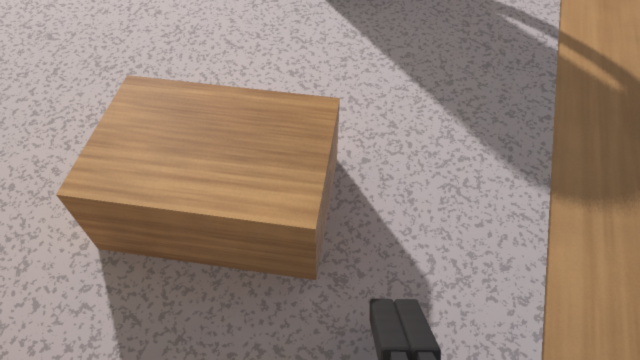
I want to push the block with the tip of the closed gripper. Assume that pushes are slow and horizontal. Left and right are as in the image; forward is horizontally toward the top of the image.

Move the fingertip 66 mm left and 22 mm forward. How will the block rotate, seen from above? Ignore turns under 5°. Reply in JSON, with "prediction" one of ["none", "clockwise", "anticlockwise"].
{"prediction": "none"}

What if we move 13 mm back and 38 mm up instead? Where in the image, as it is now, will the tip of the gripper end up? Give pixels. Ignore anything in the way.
(416, 303)
